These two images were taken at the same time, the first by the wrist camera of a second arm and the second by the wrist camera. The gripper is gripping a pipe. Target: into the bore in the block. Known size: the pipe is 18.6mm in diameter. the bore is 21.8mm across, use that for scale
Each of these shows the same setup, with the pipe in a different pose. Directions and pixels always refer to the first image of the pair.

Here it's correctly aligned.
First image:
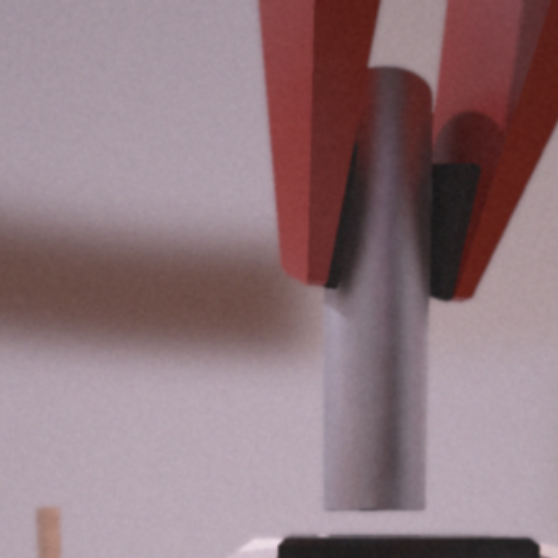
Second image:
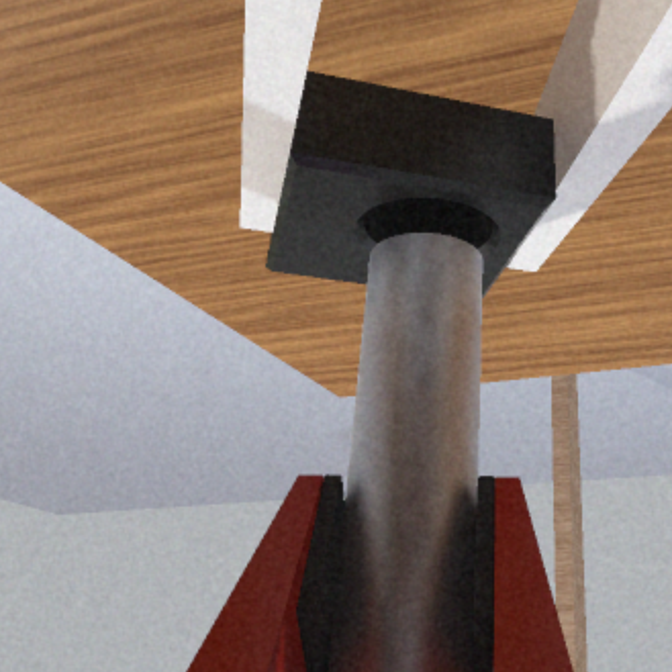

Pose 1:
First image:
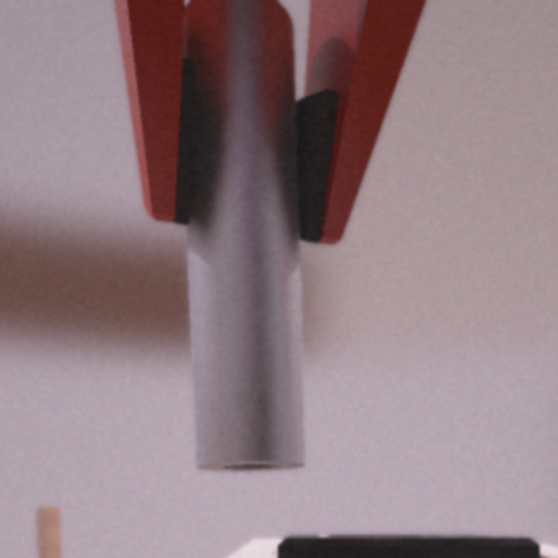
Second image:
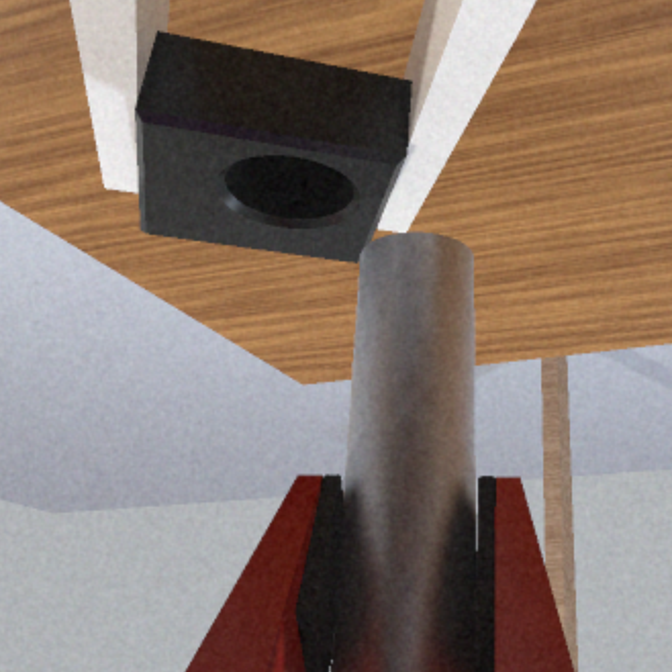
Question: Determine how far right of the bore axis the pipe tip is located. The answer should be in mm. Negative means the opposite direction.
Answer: -22
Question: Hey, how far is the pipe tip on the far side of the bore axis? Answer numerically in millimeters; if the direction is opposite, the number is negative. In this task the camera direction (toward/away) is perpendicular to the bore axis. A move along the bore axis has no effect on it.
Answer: -7
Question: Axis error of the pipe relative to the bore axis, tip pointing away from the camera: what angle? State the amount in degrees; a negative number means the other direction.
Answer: 0
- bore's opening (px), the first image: (373,535)
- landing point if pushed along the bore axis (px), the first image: (251,536)

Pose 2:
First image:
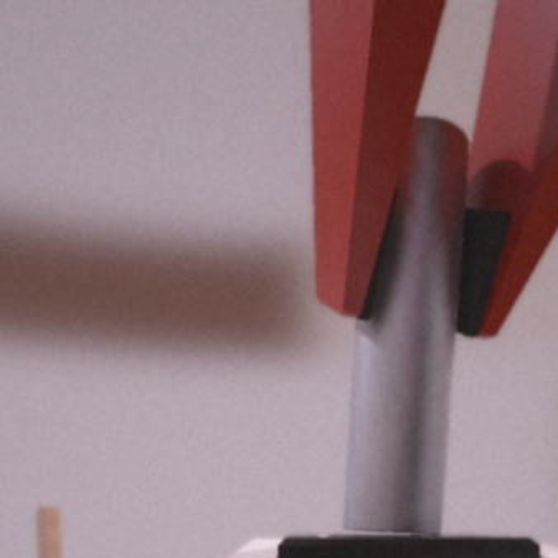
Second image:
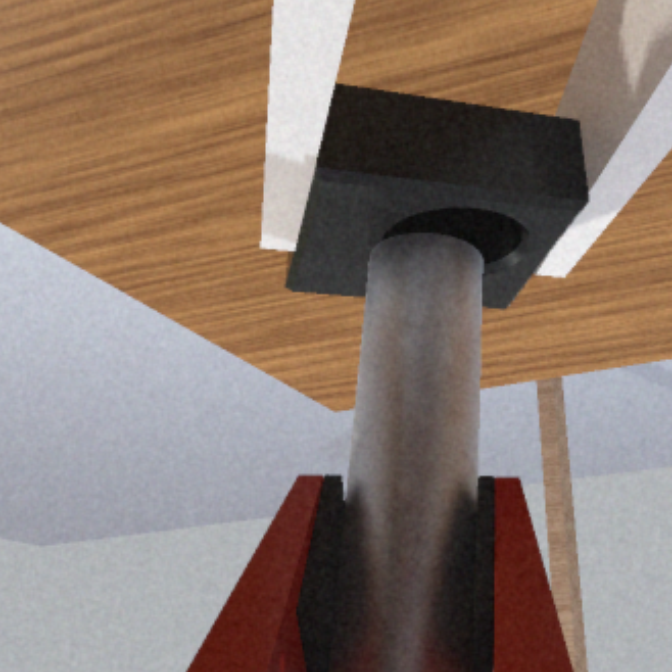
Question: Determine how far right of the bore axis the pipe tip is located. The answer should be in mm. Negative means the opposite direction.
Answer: 3
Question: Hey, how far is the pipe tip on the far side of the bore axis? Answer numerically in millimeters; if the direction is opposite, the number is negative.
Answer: 5
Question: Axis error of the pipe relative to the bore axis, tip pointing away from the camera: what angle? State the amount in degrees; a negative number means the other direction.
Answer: -2
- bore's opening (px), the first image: (373,535)
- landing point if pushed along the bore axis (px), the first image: (391,535)

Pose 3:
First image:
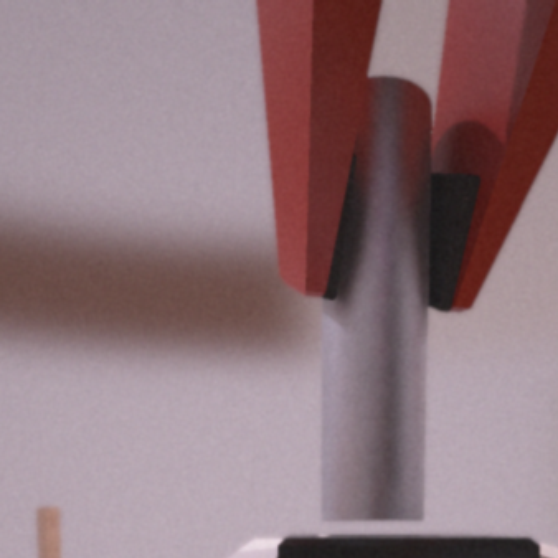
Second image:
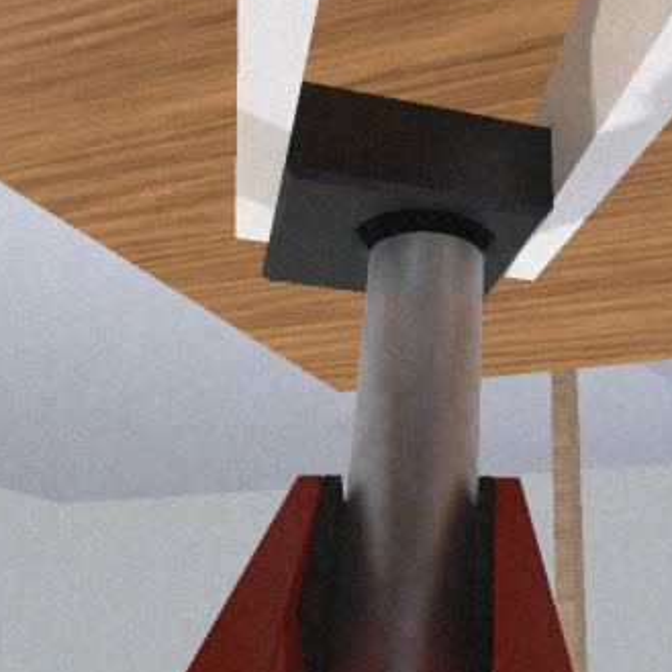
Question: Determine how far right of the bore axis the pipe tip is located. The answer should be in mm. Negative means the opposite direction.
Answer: 0
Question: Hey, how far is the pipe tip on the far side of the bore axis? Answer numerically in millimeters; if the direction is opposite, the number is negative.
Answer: -1
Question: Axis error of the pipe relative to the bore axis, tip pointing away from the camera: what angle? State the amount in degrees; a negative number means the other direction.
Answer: 0
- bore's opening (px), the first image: (373,535)
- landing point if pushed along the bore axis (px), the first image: (371,535)

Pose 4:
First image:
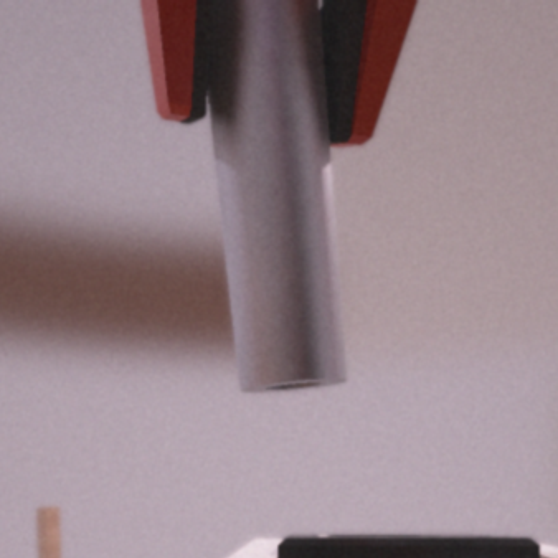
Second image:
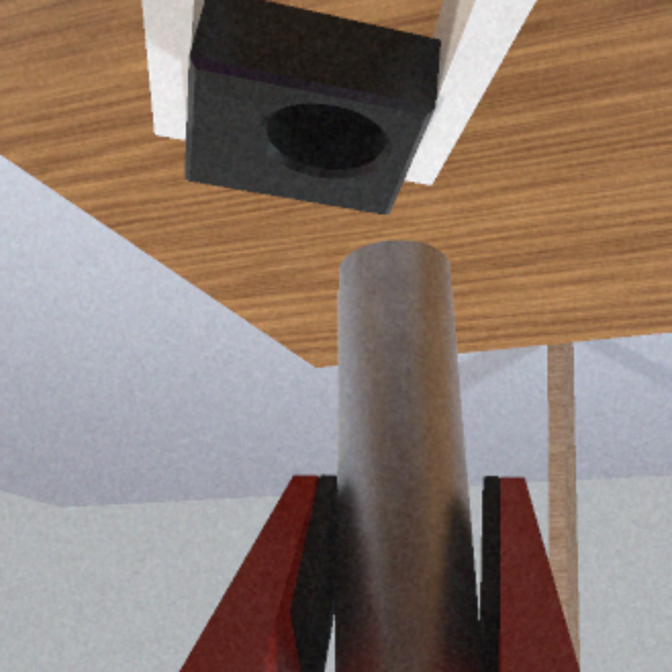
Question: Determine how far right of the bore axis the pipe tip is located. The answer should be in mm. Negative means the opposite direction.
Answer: -14
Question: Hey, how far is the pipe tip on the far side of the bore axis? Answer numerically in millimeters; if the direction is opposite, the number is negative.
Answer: -5
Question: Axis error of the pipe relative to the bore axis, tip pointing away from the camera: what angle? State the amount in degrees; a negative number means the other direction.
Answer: 7
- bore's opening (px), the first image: (373,535)
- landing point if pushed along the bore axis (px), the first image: (294,536)

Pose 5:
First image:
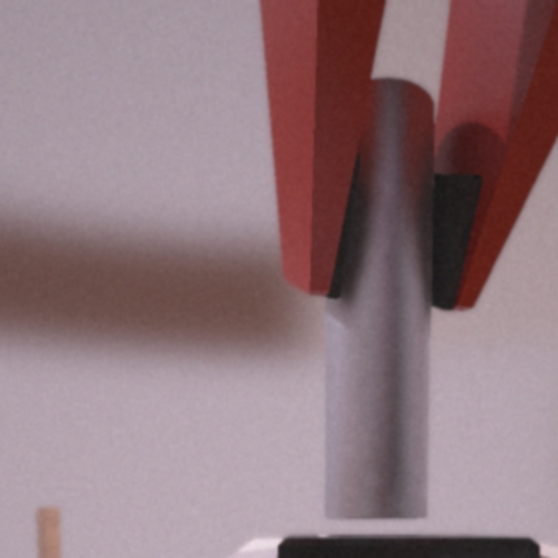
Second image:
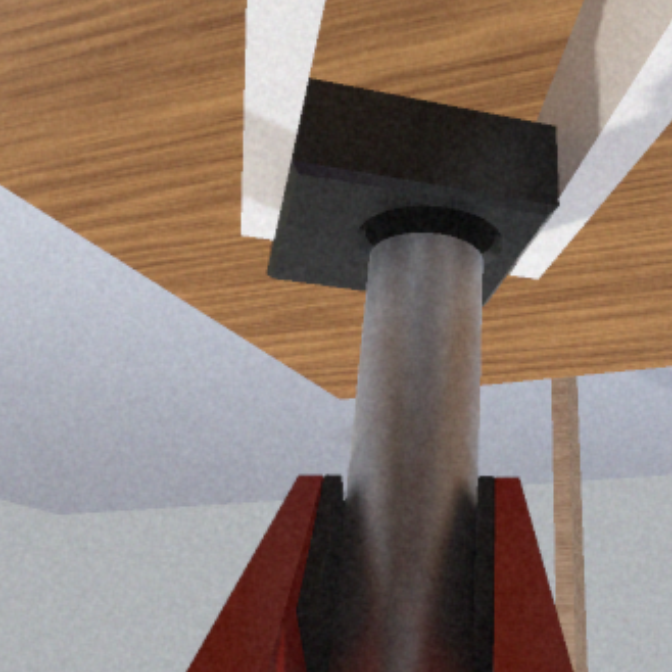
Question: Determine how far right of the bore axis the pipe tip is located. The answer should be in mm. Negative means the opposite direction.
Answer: 0
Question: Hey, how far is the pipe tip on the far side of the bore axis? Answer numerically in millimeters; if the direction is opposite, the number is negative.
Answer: 0
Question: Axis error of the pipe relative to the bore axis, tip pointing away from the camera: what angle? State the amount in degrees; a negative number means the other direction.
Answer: 0
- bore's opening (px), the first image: (373,535)
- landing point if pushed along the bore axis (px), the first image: (375,535)
